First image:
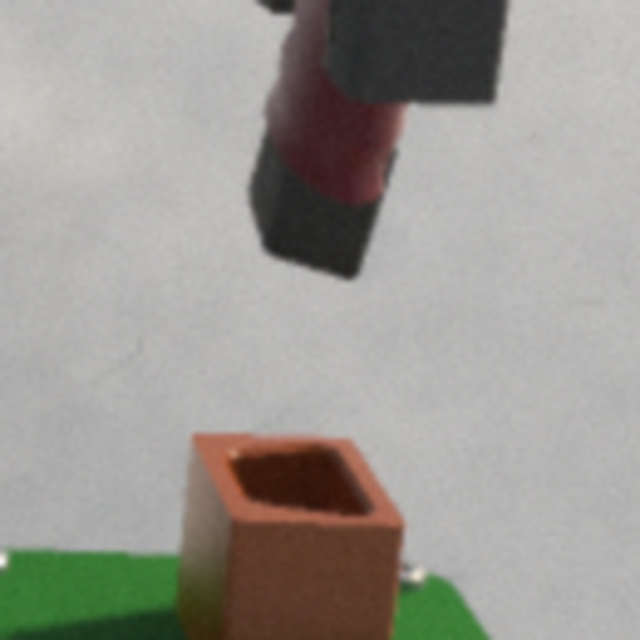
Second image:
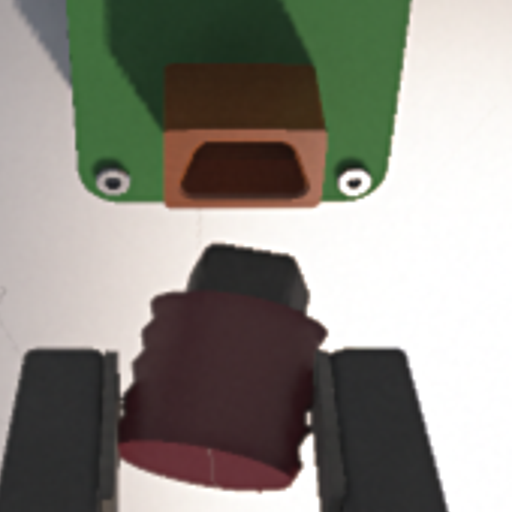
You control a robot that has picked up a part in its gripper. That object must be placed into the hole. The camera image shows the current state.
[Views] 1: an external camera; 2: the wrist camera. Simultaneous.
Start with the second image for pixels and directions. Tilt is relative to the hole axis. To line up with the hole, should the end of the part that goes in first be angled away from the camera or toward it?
away

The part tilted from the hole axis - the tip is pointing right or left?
right

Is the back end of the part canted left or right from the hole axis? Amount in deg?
left, 14°

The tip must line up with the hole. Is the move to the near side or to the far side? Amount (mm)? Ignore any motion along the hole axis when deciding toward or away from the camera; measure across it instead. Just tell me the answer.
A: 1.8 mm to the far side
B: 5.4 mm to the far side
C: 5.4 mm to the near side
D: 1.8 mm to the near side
A

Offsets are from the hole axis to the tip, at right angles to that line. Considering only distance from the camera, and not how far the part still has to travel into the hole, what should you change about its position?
Move it farther from the camera

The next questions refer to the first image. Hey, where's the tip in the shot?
(298, 231)

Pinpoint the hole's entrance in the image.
(294, 477)

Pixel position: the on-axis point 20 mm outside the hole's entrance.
(319, 242)

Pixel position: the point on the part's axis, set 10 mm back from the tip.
(331, 120)

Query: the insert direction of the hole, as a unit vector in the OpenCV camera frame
[-0.03, 0.95, 0.32]

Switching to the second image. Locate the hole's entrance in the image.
(244, 170)

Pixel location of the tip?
(251, 266)

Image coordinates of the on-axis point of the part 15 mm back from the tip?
(228, 364)

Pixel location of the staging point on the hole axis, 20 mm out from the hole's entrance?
(252, 271)

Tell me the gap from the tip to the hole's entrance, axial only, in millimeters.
20.9 mm

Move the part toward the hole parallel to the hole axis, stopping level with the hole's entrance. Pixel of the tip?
(243, 160)

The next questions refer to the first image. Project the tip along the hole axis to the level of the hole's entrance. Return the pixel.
(273, 477)

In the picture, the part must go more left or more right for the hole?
More right
